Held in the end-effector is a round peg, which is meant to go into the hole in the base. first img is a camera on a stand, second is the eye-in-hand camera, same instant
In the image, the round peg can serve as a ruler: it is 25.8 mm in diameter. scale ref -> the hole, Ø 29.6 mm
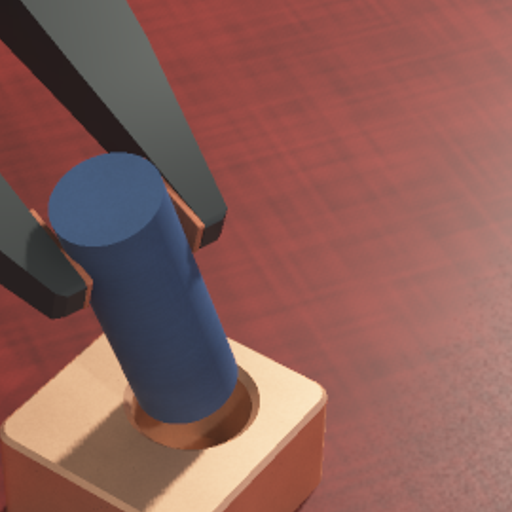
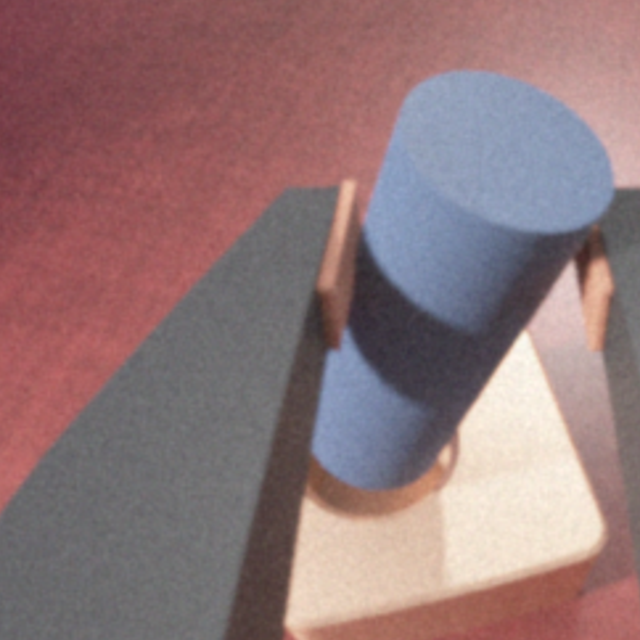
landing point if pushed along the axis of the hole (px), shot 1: (186, 400)
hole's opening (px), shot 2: (372, 441)
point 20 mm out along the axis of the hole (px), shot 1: (191, 341)
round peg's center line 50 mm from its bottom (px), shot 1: (130, 255)
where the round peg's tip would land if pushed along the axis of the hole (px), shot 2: (378, 444)
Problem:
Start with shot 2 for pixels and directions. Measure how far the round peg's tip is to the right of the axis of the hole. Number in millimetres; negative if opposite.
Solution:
+1.1
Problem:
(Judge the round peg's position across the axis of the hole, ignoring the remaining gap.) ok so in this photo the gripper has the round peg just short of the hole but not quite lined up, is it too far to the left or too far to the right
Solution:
too far to the right
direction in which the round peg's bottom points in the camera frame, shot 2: [-0.30, 0.62, 0.72]
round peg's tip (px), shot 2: (375, 425)
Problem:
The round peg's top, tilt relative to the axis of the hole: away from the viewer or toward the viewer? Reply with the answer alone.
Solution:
toward
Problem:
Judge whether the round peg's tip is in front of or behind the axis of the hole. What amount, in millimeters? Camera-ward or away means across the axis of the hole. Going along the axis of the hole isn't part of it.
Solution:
in front, 0.9 mm
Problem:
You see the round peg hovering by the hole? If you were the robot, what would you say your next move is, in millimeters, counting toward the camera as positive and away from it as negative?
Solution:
-0.9 mm
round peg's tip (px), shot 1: (186, 379)
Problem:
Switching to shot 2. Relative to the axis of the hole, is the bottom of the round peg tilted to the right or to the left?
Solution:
left
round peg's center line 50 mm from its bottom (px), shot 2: (457, 254)
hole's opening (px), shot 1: (191, 399)
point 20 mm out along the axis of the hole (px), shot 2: (361, 386)
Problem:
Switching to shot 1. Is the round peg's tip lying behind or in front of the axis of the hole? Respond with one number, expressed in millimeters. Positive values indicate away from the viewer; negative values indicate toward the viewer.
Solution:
-0.3
